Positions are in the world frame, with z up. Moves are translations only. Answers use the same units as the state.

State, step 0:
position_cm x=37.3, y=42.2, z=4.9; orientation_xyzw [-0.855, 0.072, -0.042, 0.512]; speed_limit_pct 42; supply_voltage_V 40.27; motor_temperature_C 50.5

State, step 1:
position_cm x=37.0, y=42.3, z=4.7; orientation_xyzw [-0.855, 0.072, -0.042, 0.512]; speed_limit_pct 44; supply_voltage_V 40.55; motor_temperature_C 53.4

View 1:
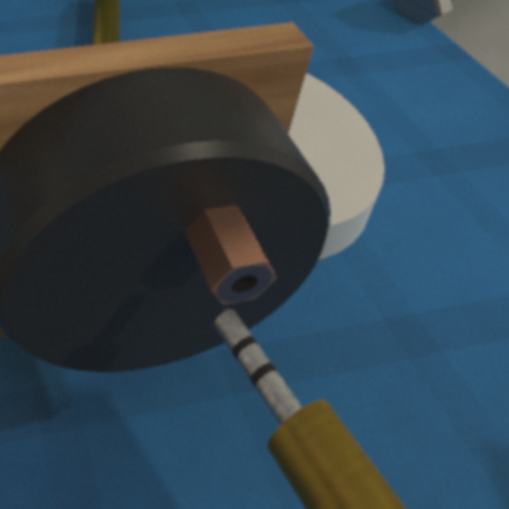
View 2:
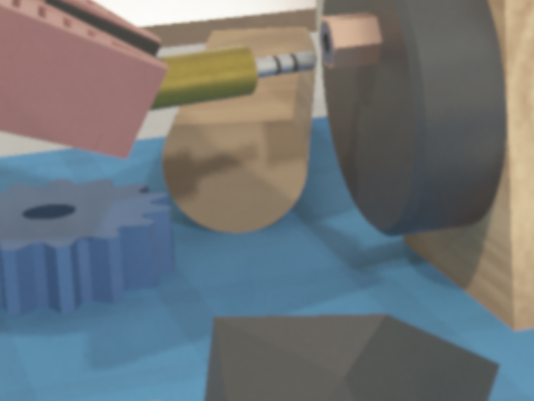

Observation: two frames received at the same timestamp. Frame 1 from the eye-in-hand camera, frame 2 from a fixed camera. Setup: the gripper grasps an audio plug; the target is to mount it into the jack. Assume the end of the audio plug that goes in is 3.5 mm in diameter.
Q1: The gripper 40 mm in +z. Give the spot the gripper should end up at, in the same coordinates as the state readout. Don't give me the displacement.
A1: x=37.0, y=42.3, z=8.7
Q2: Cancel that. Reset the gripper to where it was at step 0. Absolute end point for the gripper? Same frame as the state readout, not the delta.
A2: x=37.3, y=42.2, z=4.9
